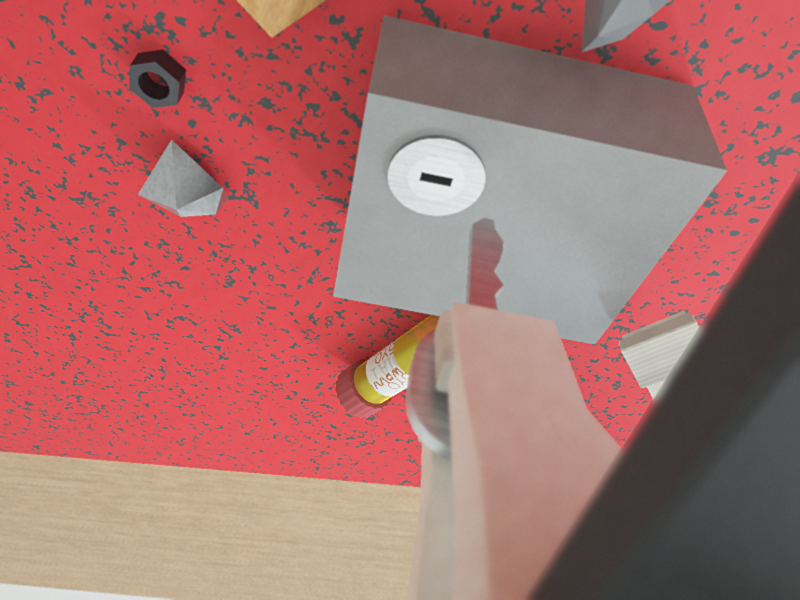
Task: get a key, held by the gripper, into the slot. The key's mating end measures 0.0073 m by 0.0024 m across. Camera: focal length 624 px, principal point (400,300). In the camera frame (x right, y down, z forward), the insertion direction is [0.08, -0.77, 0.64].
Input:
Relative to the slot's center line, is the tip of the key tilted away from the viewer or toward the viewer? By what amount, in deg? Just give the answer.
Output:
away, 3.0 degrees

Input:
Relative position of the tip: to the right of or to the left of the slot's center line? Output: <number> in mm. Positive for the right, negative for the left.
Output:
11.9

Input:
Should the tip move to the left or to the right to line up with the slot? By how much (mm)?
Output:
left, 11.9 mm

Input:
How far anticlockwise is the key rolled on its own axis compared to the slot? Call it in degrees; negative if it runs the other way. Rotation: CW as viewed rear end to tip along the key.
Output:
-0.7

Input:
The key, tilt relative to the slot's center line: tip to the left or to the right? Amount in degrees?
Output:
right, 1.4 degrees

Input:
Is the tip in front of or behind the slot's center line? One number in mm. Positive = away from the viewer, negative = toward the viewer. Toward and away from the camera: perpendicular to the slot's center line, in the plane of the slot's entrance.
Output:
1.7
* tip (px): (487,222)
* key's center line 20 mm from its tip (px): (485,287)
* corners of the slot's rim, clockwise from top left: (421,171), (453,178), (450,187), (418,180)
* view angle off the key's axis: 40.0 degrees
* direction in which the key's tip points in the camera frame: [0.11, -0.73, 0.67]
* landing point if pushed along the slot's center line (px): (486,185)
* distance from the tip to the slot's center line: 12.0 mm
